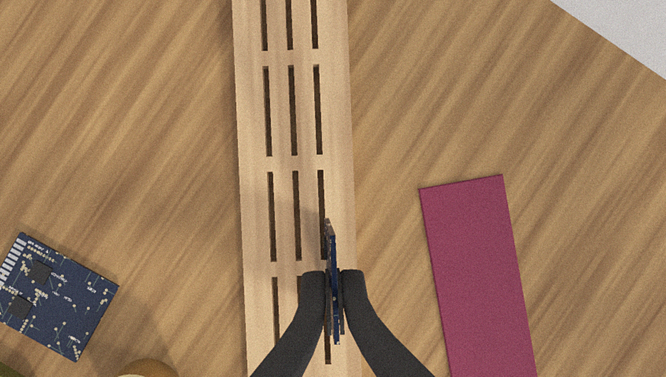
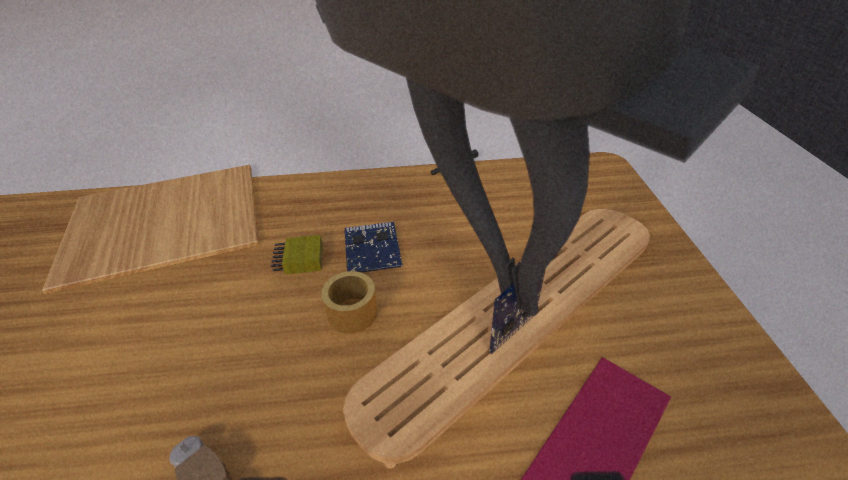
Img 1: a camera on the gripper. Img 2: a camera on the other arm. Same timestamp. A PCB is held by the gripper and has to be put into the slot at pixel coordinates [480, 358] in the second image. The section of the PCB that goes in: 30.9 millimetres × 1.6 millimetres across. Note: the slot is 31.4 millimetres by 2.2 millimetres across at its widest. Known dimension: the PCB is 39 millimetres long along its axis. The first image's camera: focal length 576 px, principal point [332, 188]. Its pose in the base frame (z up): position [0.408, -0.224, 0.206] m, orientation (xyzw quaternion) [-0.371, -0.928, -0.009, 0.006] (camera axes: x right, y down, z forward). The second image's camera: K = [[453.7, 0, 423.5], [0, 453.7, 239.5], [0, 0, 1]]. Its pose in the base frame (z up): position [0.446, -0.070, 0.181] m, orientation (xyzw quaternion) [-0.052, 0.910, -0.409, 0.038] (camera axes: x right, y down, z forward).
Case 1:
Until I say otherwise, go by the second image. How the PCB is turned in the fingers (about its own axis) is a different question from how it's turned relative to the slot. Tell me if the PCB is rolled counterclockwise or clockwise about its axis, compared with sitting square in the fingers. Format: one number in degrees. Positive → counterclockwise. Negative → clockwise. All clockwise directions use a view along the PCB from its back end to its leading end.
0

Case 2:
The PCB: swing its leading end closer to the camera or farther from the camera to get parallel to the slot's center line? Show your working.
If it were straight, the PCB would be seen about 38° from end-on
It's seen about 34° from end-on
Its back end leans 38 - 34 = 4° closer to the camera, so its leading end points farther from the camera
Answer: Closer

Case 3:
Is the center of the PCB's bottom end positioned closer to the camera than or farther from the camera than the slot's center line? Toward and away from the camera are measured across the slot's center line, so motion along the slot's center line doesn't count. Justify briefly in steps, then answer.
The second image: leading end at [513, 333], slot at [480, 358]
The first image: leading end at [328, 262], slot at [326, 319]
Let g be the gap along the axis, d the offset away from the second image's camera, and s the offset to the right in the second image
s ≈ 12.8 mm
In the second image it looks 13.2 mm out along the axis: 0.56 g + 0.83 d - 0.04 s = 13.2
In the first image it looks -19.2 mm out along the axis: 0.23 g - 0.79 d - 0.57 s = -19.2
Solving: g = 1.5 mm, d = 15.5 mm
Answer: Farther
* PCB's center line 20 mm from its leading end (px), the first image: [331, 275]
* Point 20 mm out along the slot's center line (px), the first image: [326, 334]
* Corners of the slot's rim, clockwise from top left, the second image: [453, 377], [502, 337], [505, 340], [457, 381]
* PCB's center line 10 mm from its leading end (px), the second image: [515, 320]
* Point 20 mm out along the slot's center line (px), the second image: [483, 330]
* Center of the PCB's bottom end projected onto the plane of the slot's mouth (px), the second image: [512, 335]
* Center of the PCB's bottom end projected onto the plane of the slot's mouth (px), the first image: [328, 261]
